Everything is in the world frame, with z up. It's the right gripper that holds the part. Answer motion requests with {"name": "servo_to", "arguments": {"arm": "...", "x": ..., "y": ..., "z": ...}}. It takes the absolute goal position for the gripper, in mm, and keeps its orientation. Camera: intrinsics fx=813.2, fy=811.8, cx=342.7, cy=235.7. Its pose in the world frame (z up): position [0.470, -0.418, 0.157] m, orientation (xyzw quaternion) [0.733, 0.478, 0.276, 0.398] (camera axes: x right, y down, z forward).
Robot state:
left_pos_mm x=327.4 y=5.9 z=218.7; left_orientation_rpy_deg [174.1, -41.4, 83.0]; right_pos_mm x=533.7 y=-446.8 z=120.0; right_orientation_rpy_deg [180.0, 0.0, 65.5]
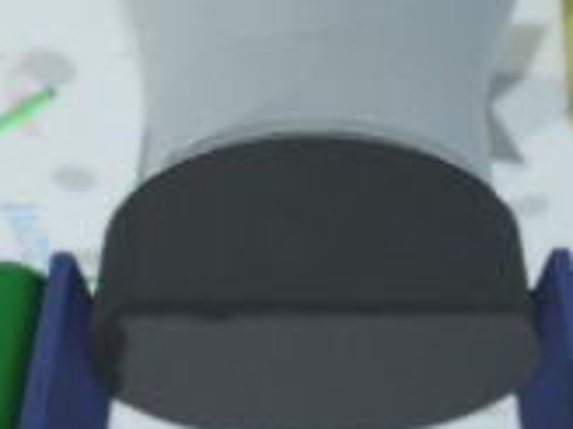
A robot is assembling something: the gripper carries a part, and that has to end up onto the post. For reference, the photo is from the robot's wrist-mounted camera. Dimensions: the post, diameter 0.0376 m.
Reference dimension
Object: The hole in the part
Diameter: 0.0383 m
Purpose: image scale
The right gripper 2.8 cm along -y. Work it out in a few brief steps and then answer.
Now at x=533.7 y=-446.8 z=120.0
Move by x=0.0 y=-28.0 z=0.0
x: 533.7 + 0.0 = 533.7
y: -446.8 - 28.0 = -474.8
z: 120.0 + 0.0 = 120.0
=> {"name": "servo_to", "arguments": {"arm": "right", "x": 533.7, "y": -474.8, "z": 120.0}}

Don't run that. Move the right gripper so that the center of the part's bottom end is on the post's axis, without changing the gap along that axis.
{"name": "servo_to", "arguments": {"arm": "right", "x": 533.7, "y": -446.6, "z": 120.0}}
